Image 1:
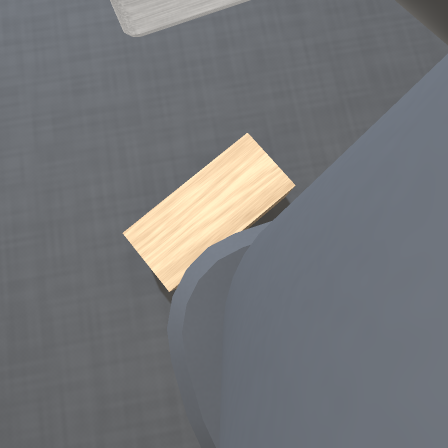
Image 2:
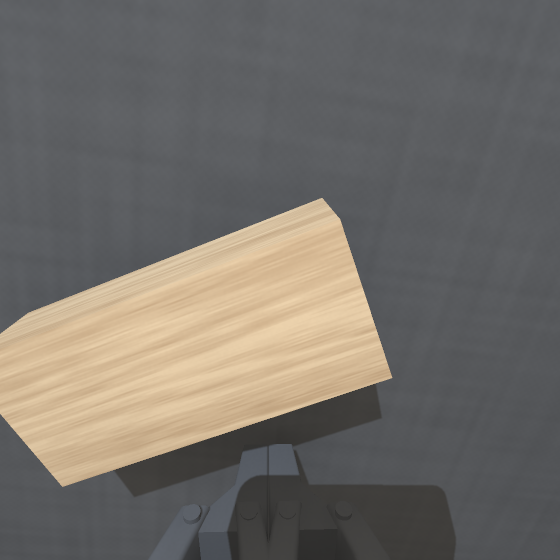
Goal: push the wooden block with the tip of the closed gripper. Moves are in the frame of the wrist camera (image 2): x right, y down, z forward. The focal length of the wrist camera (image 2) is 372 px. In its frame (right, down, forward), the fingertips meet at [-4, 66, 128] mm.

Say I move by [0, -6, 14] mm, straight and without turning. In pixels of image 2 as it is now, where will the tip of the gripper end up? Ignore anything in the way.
[268, 436]

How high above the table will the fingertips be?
-8 mm

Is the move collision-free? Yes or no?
No
